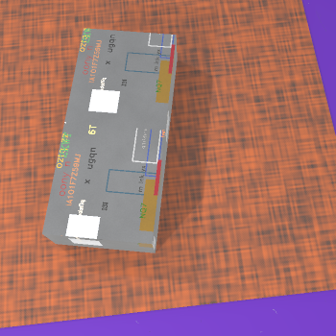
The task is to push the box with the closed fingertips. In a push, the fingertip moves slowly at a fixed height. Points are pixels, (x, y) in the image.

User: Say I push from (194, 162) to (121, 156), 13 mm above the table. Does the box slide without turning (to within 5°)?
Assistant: No.
